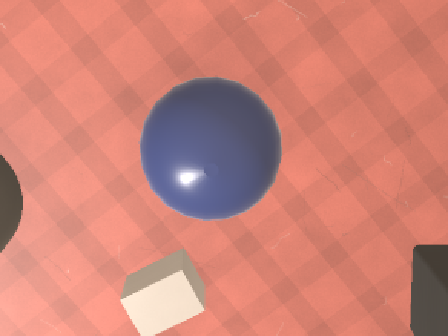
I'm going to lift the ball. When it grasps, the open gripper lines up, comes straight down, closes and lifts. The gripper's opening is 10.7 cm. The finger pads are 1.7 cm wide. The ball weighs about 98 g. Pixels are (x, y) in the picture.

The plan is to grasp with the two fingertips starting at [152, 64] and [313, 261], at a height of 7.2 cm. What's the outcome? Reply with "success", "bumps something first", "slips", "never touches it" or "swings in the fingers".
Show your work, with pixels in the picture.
Way in: clear.
Between the pads: nothing. They close 0.4 cm short of it.
Answer: never touches it
